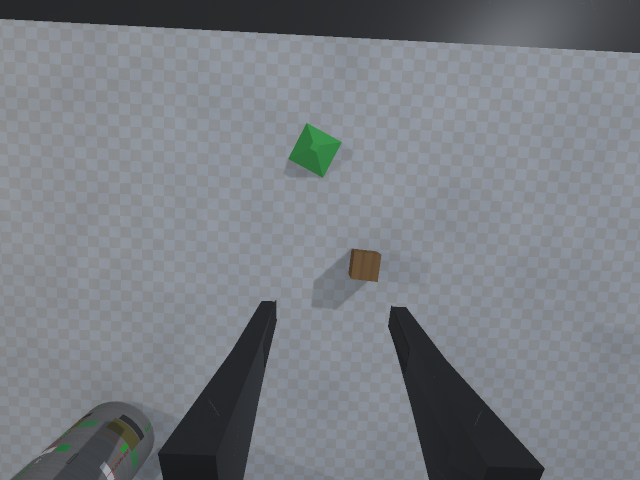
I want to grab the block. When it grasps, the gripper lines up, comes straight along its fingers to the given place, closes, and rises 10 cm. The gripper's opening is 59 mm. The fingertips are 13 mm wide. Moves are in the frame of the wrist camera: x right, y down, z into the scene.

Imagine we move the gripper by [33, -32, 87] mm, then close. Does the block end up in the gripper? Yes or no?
Yes
